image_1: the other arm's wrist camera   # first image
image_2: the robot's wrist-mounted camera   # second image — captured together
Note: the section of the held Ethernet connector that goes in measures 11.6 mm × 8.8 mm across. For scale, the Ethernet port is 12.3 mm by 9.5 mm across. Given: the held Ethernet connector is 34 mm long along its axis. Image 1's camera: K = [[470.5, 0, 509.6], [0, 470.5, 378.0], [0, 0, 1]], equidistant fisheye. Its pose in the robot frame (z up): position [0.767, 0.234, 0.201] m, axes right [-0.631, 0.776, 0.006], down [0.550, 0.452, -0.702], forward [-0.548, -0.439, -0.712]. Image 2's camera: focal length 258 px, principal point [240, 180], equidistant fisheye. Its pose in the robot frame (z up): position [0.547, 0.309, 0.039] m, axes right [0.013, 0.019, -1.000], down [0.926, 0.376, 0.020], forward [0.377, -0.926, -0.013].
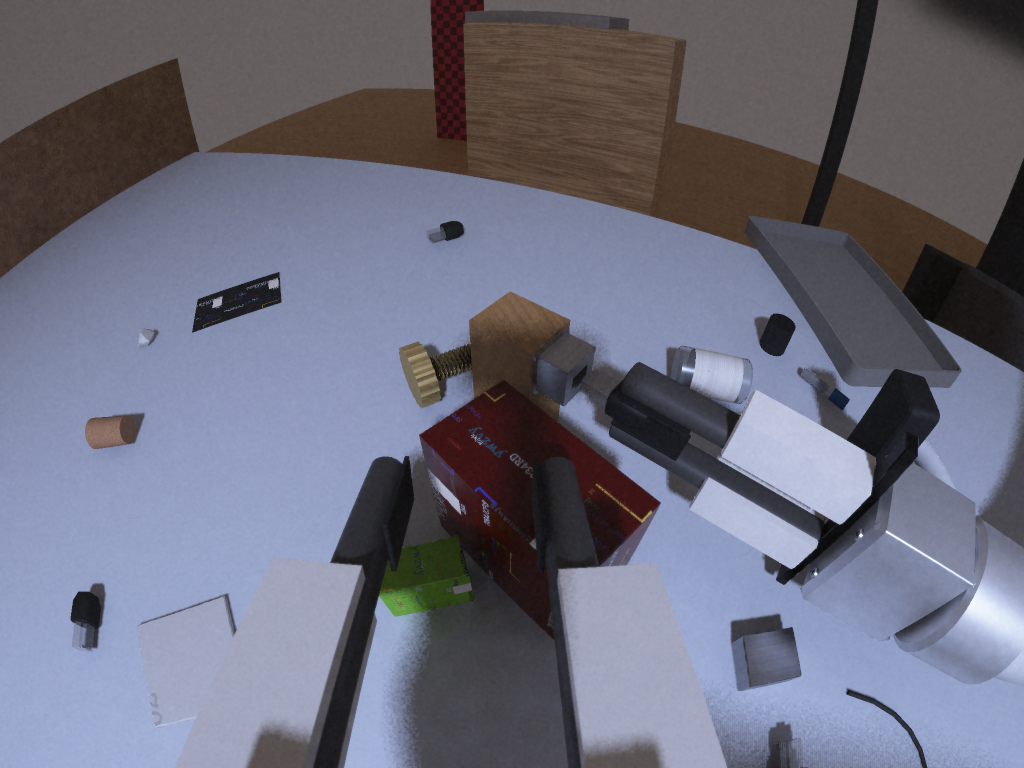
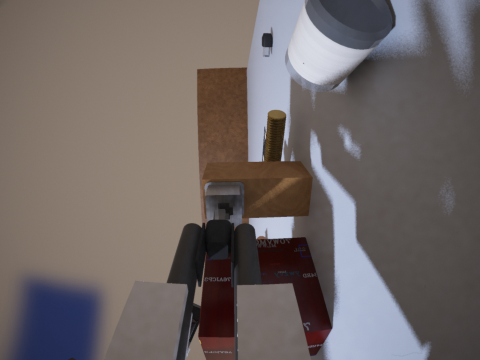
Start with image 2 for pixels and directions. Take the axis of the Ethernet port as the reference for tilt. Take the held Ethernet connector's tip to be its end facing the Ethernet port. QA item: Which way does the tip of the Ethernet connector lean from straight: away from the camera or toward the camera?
The tip leans 2° toward the camera.
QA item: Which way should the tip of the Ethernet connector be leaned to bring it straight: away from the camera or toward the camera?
The tip should be leaned 2° away from the camera.
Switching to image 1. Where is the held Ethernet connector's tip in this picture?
[587, 379]
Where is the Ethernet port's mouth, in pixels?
[579, 376]
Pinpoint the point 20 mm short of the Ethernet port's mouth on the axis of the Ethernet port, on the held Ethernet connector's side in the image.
[616, 396]
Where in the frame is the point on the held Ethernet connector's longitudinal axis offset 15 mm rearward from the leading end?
[614, 395]
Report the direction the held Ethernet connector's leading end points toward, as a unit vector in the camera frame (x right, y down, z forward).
[-0.75, -0.48, 0.45]
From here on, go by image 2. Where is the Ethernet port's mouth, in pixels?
[223, 211]
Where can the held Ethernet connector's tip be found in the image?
[220, 216]
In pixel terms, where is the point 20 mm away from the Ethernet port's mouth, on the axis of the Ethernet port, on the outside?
[222, 228]
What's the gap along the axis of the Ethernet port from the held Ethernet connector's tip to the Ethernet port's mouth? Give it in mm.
4.8 mm
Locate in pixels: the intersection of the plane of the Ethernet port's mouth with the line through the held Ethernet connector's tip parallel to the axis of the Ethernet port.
[220, 213]
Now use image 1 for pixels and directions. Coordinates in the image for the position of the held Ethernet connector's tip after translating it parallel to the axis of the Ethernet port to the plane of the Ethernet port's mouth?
[578, 374]
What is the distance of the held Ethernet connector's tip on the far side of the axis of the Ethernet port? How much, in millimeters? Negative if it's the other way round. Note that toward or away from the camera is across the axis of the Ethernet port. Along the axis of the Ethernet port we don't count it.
-2.4
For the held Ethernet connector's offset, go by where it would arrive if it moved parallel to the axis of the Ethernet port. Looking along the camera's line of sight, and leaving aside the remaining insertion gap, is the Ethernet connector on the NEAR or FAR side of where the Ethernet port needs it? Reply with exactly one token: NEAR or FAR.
NEAR
